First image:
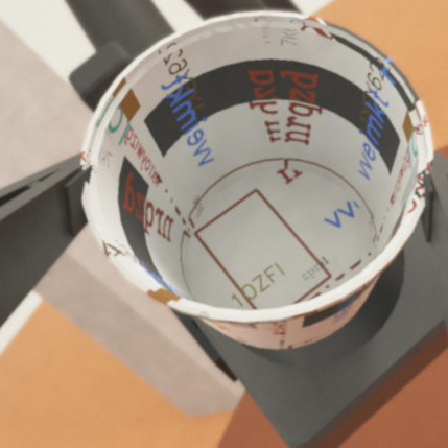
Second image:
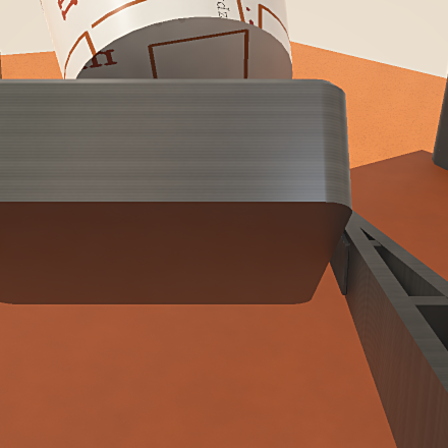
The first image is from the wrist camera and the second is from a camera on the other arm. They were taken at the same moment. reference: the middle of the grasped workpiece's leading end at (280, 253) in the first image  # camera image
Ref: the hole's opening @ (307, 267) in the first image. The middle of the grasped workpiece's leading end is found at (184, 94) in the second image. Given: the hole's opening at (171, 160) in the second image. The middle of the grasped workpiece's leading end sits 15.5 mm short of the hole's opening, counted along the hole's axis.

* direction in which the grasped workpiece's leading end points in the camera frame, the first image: [0.02, 0.43, 0.90]
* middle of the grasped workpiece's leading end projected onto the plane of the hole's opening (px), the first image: (296, 270)
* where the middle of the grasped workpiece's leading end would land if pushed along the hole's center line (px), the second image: (182, 157)
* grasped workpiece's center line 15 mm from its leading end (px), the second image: (173, 40)

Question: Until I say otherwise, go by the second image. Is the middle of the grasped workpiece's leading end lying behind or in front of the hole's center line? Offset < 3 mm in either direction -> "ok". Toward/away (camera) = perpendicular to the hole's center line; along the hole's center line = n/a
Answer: ok

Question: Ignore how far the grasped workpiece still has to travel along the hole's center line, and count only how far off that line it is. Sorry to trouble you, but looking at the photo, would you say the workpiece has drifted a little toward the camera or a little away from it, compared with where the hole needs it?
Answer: toward

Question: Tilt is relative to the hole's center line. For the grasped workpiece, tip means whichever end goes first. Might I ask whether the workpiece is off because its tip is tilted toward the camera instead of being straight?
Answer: Yes
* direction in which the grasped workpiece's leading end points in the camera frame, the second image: [0.19, 0.91, -0.38]
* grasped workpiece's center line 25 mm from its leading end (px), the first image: (271, 212)
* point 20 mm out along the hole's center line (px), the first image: (287, 244)

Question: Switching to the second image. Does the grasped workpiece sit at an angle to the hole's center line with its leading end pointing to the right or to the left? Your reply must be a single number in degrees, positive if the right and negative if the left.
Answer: 10

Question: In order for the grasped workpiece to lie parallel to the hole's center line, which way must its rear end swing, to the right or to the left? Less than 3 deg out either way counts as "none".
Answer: right

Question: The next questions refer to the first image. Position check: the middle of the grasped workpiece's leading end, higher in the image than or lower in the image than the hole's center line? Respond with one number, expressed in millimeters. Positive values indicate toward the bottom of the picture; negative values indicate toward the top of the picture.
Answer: 0.6

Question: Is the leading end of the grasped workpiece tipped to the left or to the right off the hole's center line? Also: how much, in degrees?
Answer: 11 deg left

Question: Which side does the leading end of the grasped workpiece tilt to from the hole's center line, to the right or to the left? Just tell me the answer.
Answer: left
